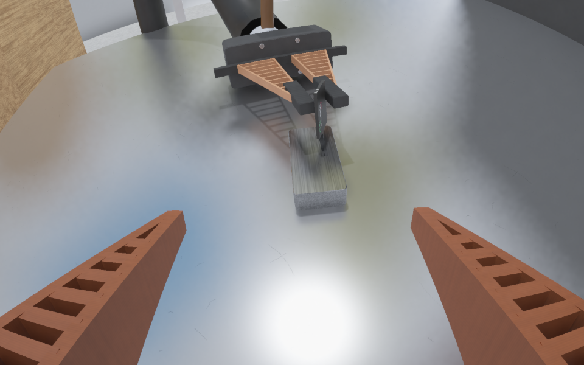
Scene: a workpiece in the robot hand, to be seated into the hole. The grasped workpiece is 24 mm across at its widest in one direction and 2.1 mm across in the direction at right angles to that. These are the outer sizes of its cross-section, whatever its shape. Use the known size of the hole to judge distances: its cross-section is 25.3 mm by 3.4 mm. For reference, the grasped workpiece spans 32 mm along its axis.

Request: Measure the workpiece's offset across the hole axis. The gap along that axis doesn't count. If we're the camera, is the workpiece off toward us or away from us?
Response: away from us
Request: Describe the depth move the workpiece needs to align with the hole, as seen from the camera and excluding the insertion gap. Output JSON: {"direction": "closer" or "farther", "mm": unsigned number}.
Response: {"direction": "closer", "mm": 8.3}
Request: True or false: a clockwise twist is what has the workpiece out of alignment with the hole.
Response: True
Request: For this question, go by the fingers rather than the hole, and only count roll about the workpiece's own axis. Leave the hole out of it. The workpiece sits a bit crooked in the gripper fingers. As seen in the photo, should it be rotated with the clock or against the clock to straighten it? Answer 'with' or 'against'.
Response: against
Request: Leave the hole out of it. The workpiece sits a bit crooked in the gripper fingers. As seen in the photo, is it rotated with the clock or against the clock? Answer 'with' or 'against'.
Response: with
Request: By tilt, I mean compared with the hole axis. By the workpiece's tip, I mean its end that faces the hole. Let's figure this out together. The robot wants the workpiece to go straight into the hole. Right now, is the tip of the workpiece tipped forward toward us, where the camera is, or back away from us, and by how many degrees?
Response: Forward toward us, 5 degrees.
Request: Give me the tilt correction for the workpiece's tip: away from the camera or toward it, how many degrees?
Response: Away from the camera, 5°
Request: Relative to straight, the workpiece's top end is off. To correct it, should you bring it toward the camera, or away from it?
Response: toward
